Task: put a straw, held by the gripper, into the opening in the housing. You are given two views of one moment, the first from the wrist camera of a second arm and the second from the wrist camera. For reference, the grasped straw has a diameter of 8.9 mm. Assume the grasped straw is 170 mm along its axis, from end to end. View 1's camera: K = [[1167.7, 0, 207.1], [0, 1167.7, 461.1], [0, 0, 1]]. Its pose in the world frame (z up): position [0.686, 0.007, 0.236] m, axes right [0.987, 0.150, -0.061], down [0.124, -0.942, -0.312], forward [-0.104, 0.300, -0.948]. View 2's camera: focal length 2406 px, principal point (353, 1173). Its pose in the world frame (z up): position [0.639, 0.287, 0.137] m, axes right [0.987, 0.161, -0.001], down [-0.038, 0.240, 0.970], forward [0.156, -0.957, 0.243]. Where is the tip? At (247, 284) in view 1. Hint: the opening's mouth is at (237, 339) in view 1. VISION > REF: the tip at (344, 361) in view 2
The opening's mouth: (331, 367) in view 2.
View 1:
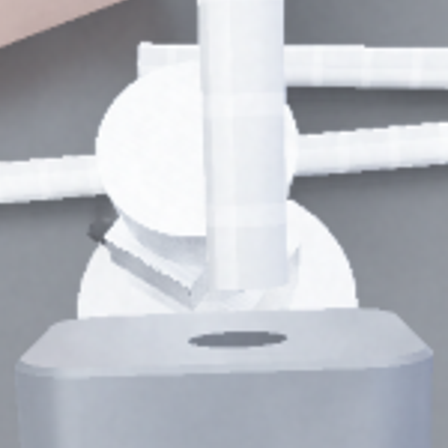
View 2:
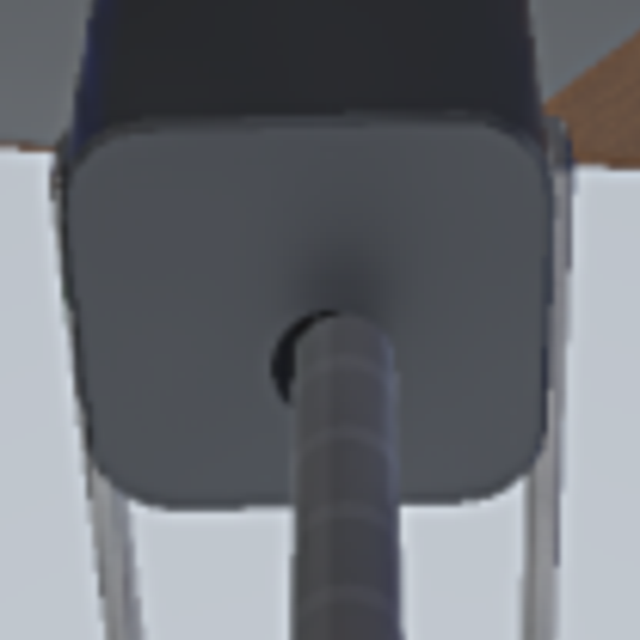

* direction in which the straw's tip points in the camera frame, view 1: [0.03, 0.96, 0.28]
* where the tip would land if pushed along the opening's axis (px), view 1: (249, 333)
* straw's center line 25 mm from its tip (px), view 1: (241, 45)
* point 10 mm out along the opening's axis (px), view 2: (331, 424)
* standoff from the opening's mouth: 5.5 mm
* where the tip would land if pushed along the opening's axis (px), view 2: (344, 330)
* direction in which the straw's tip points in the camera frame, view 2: [-0.01, -0.75, 0.66]
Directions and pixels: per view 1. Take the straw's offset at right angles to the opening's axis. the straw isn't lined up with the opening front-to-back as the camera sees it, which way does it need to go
forward, toward the camera
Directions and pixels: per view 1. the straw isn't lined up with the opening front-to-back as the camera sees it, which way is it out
back, away from the camera
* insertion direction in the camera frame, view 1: [0.04, 0.96, 0.26]
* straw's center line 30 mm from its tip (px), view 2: (346, 554)
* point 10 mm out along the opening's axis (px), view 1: (235, 246)
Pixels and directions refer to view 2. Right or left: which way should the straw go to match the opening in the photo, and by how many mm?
Left, 1.2 mm
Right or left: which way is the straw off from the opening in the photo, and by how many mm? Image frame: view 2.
Right, 1.2 mm
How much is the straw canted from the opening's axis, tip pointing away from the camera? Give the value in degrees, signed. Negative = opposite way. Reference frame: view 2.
-1
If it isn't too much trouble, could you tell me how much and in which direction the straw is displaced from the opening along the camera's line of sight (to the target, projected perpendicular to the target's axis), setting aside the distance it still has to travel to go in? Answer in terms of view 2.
3.7 mm toward the camera
